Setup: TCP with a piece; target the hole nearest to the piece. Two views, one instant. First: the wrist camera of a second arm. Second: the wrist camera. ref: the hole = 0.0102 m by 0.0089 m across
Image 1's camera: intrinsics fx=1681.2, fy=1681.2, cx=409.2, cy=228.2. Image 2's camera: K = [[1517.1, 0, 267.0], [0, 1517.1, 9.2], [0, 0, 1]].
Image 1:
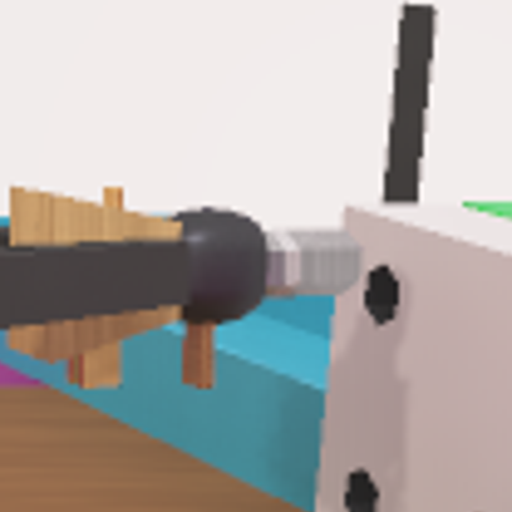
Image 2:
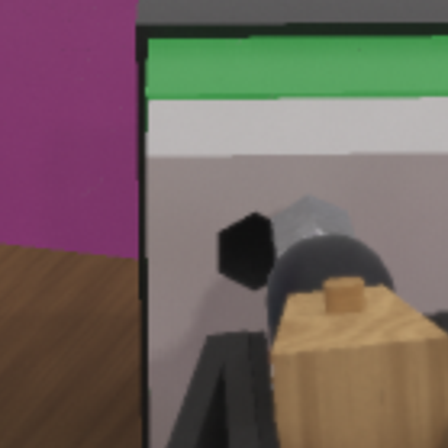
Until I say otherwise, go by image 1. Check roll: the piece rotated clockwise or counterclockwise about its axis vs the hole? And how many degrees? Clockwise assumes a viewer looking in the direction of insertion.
5° counterclockwise
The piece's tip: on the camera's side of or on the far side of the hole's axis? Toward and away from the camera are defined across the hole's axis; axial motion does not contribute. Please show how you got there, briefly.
Image 1: tip at x=345, y=261, hole at x=381, y=294
Image 2: tip at x=310, y=233, hole at x=254, y=251
Let g be the gap along the axis, d the offset away from image 1's camera, and s the offset downward in image 1
s ≈ -5.2 mm
In image 1 it looks 5.2 mm out along the axis: 0.82 g + 0.57 d + 0.01 s = 5.2
In image 2 it looks 6.4 mm across the axis (right is positive): -1.0 d + 0.08 s = 6.4
Solving: g = 11.1 mm, d = -6.8 mm
Answer: Camera's side
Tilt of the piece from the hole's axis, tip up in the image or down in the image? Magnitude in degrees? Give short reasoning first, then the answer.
Tip at x=345, y=261
20 mm back along its center line: x=227, y=265
If it were straight, that would be at x=227, y=263
The difference has a component of 2.4 px down in the image
At about 7.09 px/mm, that's 2.4 / 7.09 = 0.3 mm
Its rear end leans asin(0.3 / 20) = 1° that way, so its tip points up in the image
Answer: 1° up
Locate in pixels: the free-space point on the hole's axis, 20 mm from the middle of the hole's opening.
x=270, y=298
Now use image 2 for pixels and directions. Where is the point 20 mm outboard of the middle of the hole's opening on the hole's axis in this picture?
x=265, y=323
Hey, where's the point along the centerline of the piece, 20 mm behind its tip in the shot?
x=329, y=311
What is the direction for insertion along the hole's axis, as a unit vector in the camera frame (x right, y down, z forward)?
[-0.06, -0.22, 0.97]
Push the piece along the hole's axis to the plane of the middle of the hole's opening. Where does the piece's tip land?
x=302, y=199
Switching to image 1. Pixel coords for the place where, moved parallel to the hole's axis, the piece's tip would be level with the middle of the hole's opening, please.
x=406, y=260
